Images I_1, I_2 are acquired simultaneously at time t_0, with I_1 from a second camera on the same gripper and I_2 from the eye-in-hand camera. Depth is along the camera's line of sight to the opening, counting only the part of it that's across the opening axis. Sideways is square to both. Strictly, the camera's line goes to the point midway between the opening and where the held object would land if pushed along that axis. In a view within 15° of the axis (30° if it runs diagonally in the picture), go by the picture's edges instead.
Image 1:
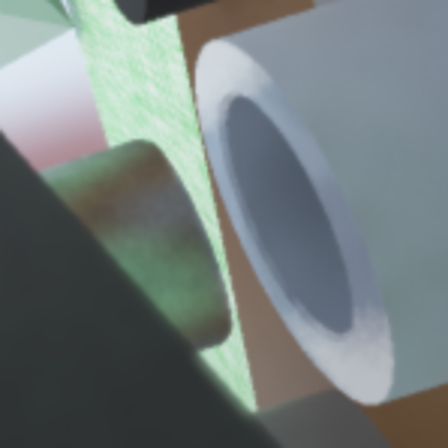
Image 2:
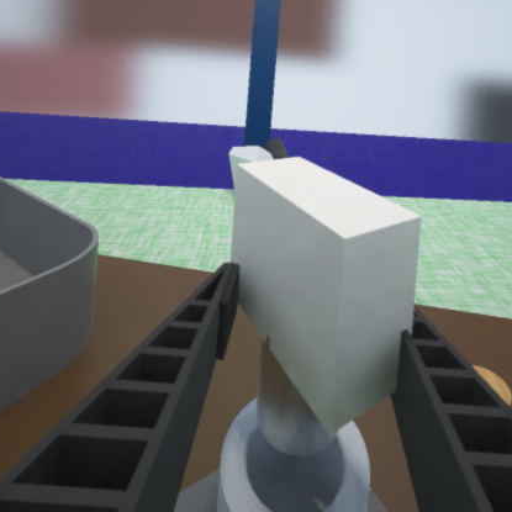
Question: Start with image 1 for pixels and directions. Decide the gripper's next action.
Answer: It's lined up and straight, so slide it straight in.
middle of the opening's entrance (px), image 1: (277, 212)
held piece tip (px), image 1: (184, 235)
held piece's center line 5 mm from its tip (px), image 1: (147, 247)
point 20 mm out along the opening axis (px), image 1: (127, 259)
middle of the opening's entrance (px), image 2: (295, 454)
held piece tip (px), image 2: (298, 412)
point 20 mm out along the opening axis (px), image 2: (300, 391)
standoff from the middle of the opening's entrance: 11.9 mm
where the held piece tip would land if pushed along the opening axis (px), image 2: (295, 449)
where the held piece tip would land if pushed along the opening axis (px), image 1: (272, 207)
